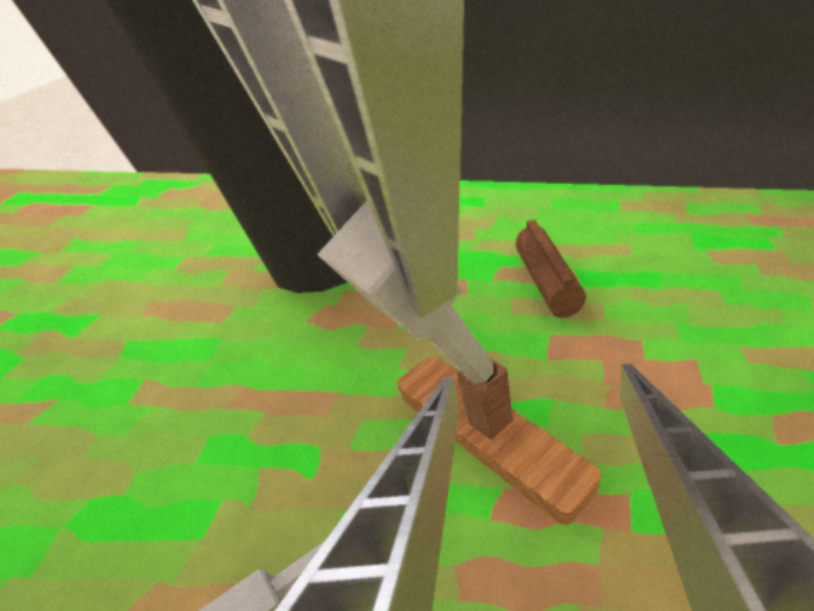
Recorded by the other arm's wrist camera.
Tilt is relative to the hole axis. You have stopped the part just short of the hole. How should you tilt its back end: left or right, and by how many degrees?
Right, 12°
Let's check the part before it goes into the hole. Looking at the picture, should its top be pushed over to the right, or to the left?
Right
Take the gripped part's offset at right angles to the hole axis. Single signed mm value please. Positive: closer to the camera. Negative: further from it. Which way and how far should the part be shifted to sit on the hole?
-8.2
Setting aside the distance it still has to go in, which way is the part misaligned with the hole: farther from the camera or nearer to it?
Nearer
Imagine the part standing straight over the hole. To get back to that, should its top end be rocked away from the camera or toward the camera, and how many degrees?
Away from the camera, 22 degrees.
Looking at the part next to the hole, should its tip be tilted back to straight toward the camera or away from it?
Its tip should be tilted back toward the camera.
